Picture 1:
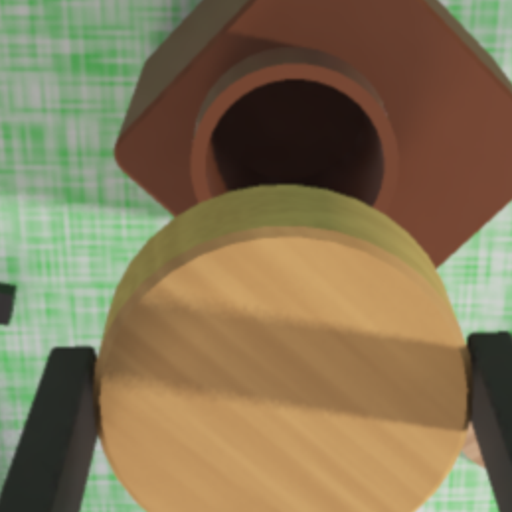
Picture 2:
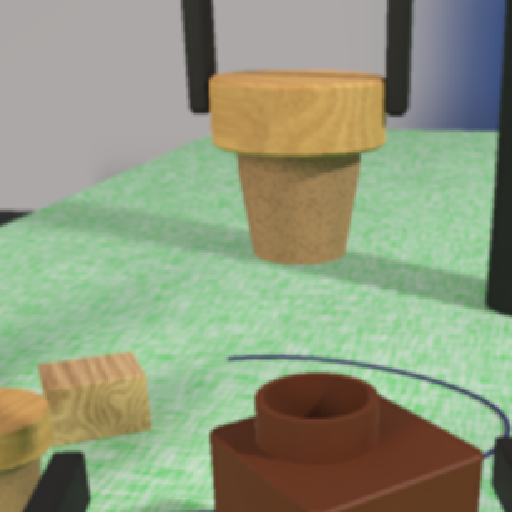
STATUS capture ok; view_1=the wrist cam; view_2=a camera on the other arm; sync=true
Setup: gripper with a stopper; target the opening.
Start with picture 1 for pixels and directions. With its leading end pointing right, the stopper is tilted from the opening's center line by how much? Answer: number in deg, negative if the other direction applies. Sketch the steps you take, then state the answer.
Leading end at (275, 267)
30 mm back along its center line: (281, 352)
If it were straight, that would be at (278, 352)
The difference has a component of 2.7 px right
At about 7.56 px/mm, that's 2.7 / 7.56 = 0.4 mm
Its back end leans asin(0.4 / 30) = 1° that way, so its leading end points left
Answer: -1
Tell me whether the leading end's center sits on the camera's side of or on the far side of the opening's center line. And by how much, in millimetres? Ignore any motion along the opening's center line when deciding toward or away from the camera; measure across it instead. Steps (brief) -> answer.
Picture 1: leading end at (275, 267), opening at (295, 167)
Picture 2: leading end at (299, 251), opening at (316, 395)
Let g be the gap along the axis, d the offset away from picture 1's camera, and s the offset to the right in picture 1
s ≈ -4.4 mm
In picture 1 it looks 14.9 mm out along the axis: 0.3 g + 0.95 d + 0.03 s = 14.9
In picture 2 it looks 40.8 mm out along the axis: 0.91 g - 0.4 d - 0.06 s = 40.8
Solving: g = 45.2 mm, d = 1.5 mm
Answer: far side, 1.5 mm
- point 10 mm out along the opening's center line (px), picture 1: (296, 184)
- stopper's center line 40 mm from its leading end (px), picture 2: (298, 100)
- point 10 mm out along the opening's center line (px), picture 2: (316, 365)
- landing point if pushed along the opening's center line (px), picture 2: (302, 397)
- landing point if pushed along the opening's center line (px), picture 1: (272, 176)
